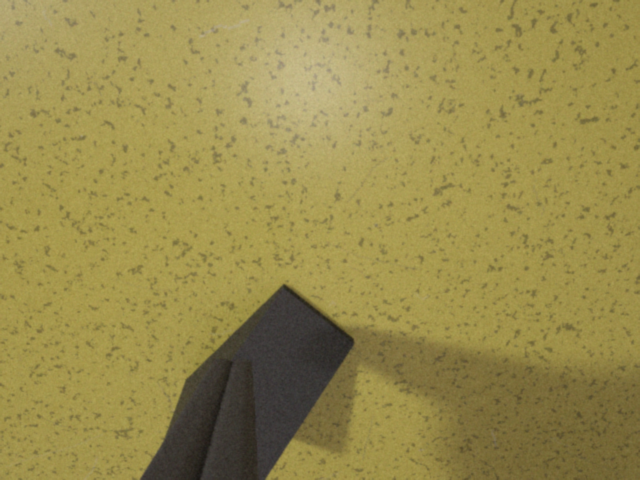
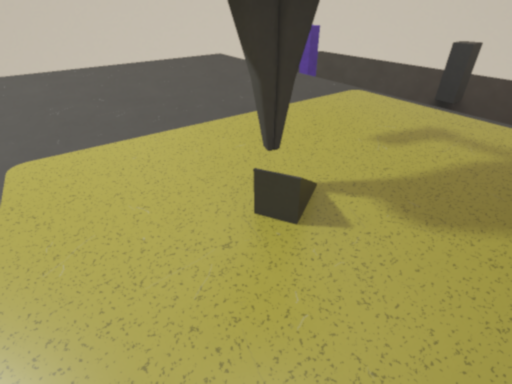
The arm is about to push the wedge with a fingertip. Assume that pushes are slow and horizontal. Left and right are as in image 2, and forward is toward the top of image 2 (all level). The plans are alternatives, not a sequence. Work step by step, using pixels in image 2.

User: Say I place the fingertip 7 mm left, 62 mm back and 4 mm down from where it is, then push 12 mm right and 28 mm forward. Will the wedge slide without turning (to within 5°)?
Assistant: Center of mass: (284, 190)
Path: (263, 199) to (281, 175)
The line of the push goes through the center of mass.
That leaves almost no lever to turn it.
Answer: Yes.

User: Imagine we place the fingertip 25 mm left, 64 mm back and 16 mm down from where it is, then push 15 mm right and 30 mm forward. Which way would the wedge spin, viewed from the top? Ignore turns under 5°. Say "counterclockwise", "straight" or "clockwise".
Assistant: Center of mass: (284, 190)
Path: (235, 218) to (258, 190)
Looking along the push, its line passes 14 mm left of the center of mass.
Pushing on the left turns it clockwise.
Answer: clockwise

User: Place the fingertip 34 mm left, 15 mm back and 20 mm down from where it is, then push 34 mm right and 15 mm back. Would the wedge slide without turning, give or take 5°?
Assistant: Center of mass: (284, 190)
Path: (226, 181) to (272, 192)
Looking along the push, its line passes 8 mm right of the center of mass.
Pushing on the right turns it counterclockwise.
Answer: No.
